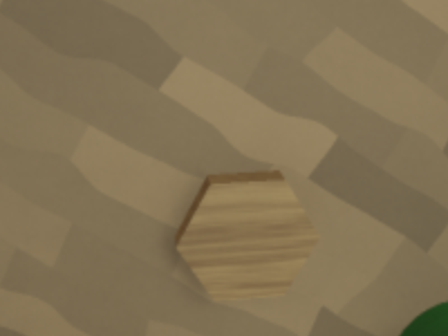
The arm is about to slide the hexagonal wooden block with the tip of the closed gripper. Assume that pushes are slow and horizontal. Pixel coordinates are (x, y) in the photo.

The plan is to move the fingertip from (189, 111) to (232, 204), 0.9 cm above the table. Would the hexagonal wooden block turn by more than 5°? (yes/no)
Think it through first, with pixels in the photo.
In the photo, it goes mostly down.
The center of mass is at (247, 236).
The push's line passes through the center of mass.
Pushing down, through the center of mass, slides it with almost no turn.
Answer: no
